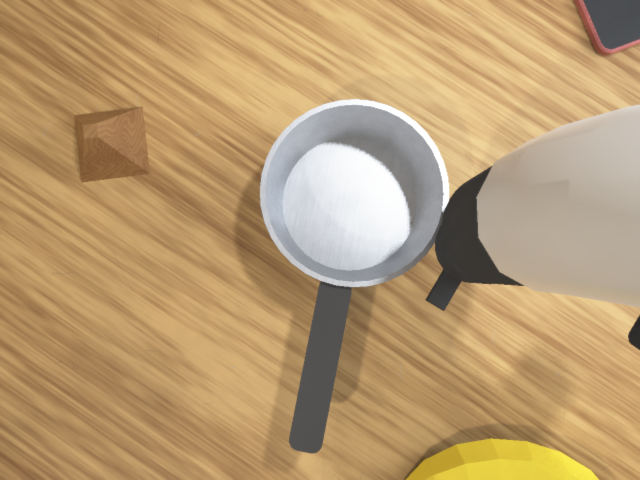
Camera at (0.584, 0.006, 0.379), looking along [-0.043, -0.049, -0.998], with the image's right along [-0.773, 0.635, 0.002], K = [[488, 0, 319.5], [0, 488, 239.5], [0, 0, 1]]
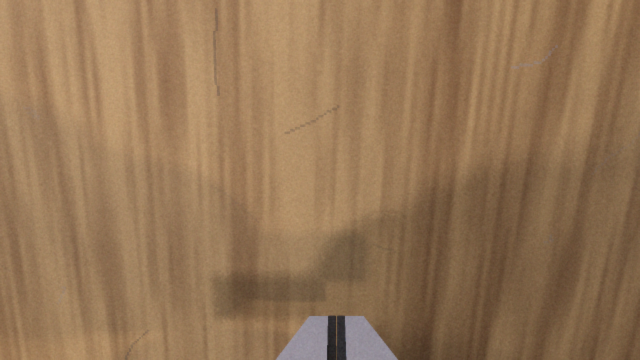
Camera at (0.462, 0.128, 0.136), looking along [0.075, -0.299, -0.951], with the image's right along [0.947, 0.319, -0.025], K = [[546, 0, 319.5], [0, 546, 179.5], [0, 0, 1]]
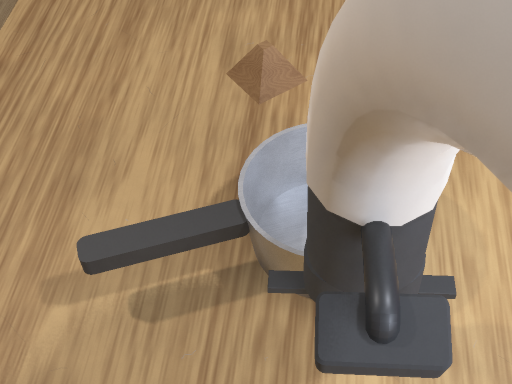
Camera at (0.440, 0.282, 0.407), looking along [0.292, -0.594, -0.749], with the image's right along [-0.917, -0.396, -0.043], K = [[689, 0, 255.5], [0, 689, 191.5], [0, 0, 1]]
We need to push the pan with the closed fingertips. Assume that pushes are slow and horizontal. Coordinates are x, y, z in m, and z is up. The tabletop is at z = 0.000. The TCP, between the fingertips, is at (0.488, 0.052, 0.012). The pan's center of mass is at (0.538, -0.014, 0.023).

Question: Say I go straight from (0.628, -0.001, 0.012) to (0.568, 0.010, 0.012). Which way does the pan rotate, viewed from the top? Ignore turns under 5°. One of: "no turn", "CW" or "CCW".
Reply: CCW

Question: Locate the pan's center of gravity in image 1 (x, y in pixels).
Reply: (349, 210)
